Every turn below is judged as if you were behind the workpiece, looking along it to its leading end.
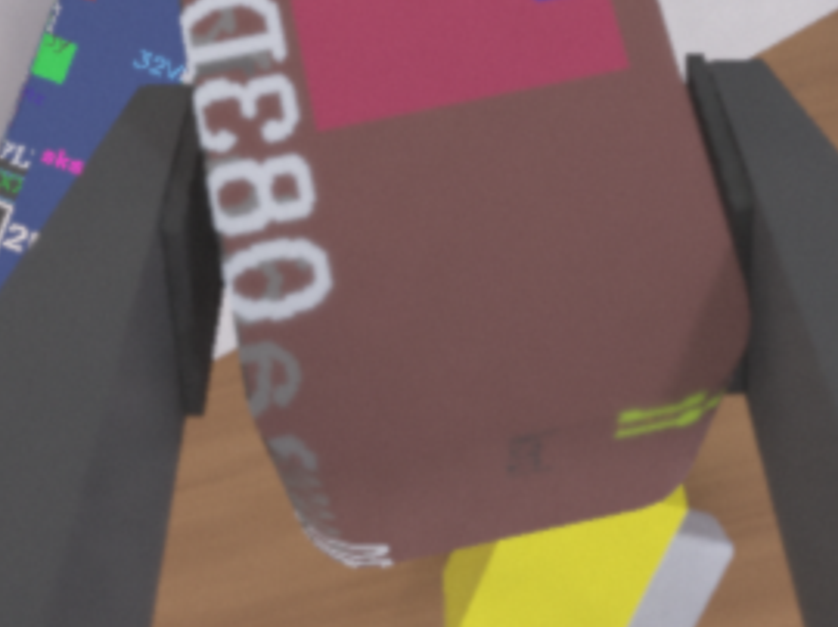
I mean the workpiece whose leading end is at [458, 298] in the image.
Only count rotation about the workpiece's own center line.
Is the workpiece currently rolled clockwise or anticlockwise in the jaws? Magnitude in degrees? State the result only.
10° anticlockwise
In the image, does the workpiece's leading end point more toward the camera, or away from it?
Away
